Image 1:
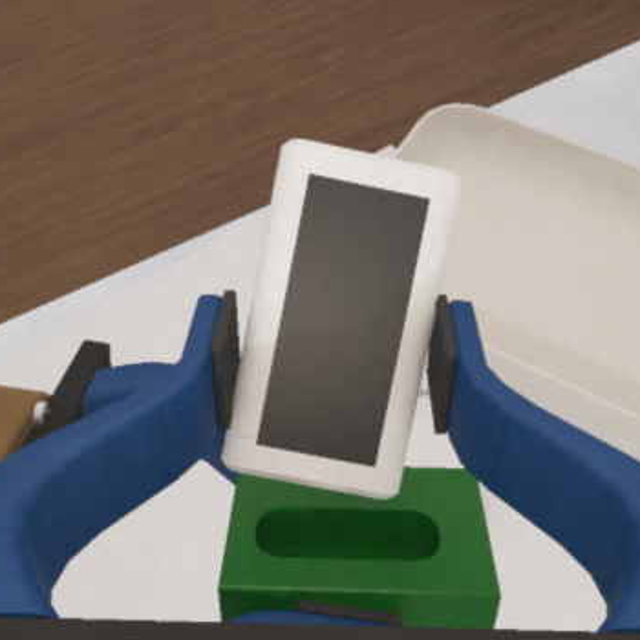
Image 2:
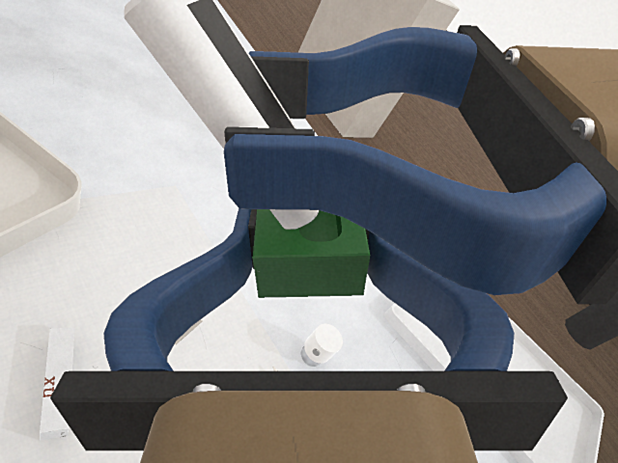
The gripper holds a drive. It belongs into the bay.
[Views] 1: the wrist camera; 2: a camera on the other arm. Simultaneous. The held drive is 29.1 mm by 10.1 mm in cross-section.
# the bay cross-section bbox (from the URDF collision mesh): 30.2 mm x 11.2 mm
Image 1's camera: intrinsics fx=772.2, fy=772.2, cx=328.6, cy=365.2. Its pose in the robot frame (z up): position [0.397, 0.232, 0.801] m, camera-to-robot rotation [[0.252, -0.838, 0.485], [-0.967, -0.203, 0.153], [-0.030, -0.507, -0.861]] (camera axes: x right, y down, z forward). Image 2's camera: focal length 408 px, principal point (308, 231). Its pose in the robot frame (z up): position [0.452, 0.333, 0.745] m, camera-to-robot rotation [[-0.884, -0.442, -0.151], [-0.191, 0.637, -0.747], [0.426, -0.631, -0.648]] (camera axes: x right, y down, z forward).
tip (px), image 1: (309, 480)
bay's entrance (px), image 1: (347, 532)
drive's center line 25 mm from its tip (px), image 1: (339, 329)
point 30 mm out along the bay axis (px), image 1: (353, 384)
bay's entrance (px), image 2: (318, 202)
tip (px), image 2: (304, 196)
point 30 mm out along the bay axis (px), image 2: (321, 101)
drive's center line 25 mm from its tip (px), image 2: (246, 112)
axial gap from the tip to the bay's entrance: 7.7 mm
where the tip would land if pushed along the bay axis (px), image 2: (304, 218)
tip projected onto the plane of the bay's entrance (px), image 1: (308, 514)

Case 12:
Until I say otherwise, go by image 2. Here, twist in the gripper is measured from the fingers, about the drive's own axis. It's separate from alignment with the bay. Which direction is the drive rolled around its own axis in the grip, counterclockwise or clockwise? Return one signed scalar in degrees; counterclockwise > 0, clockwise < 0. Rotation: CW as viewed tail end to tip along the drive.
3

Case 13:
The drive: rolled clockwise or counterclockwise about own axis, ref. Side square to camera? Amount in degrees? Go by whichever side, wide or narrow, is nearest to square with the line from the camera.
17 degrees clockwise

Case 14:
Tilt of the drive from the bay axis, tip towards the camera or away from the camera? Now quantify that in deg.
10 degrees towards

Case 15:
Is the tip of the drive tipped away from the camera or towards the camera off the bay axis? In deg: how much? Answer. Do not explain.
10 degrees towards

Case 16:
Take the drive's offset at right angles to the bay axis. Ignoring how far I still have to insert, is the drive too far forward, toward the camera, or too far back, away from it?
It's too far forward.

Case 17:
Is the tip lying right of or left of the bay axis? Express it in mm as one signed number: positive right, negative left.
-3.7

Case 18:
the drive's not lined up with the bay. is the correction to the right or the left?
to the right
